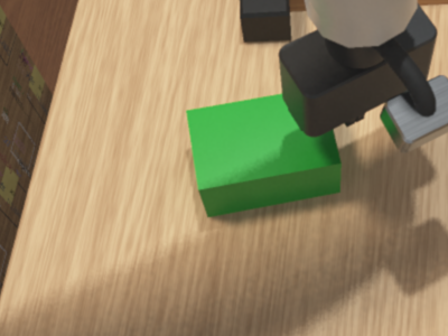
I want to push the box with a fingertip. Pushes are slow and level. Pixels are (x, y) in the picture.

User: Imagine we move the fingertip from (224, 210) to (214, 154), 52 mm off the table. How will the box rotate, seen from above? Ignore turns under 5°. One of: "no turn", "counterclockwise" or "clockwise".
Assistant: clockwise

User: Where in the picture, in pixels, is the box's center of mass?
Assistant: (264, 152)
